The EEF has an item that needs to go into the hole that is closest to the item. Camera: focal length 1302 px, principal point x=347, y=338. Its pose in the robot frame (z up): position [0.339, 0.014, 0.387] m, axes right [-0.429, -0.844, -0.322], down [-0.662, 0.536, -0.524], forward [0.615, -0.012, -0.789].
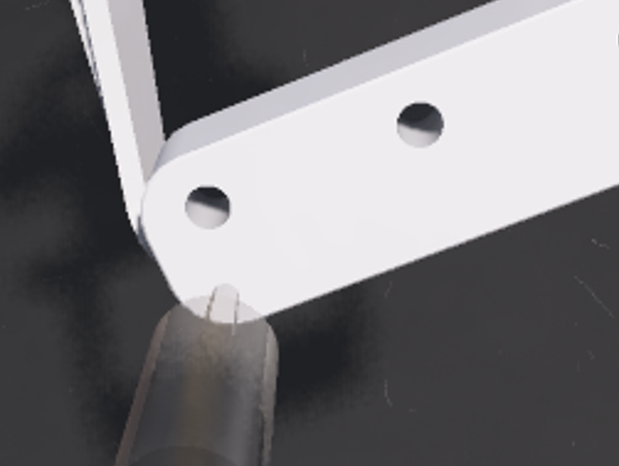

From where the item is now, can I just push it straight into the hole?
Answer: No. Move the item 4 mm to the left and 3 mm nearer to the camera. Then slide it straight in.
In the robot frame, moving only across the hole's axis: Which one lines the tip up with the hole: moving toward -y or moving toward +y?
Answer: +y
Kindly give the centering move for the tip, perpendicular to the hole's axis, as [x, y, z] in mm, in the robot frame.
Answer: [2.7, 1.1, 4.1]
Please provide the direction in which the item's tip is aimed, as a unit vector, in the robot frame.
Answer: [0.84, -0.23, -0.49]
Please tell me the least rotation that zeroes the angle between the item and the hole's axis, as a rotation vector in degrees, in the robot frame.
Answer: [0, 0, 0]
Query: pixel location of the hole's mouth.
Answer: x=208, y=207
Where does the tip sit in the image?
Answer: x=225, y=296
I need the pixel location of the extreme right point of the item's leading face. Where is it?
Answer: x=238, y=299
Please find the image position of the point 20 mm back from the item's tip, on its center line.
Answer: x=210, y=376
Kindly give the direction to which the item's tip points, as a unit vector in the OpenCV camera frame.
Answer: [-0.01, -0.42, 0.91]
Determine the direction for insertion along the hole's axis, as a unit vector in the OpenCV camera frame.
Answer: [-0.01, -0.42, 0.91]
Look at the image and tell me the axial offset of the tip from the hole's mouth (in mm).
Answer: 19
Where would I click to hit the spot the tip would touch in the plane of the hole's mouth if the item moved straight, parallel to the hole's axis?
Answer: x=236, y=235
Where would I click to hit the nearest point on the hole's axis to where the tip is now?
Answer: x=193, y=265
